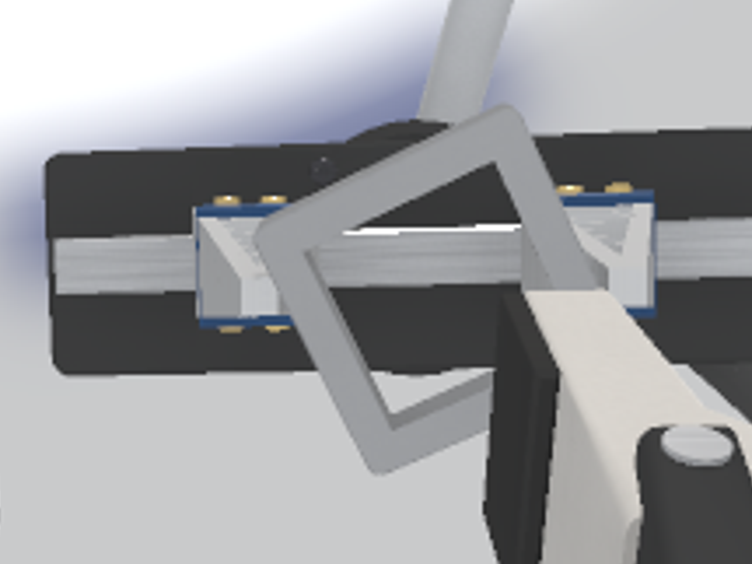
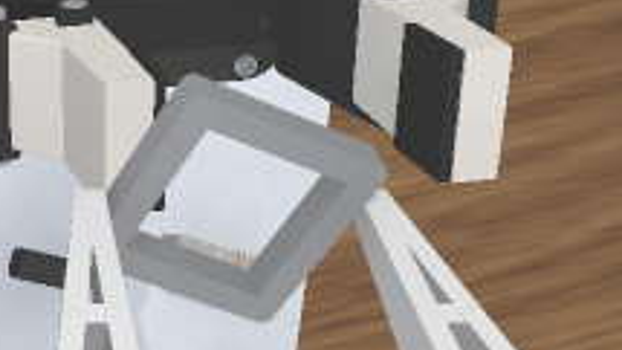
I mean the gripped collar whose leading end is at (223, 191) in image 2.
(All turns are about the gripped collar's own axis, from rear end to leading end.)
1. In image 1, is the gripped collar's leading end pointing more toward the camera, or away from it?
Toward
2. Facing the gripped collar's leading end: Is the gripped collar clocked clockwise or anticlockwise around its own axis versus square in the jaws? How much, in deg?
Anticlockwise, 24 degrees
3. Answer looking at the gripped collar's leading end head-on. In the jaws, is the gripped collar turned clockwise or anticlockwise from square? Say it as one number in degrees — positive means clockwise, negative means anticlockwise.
-24
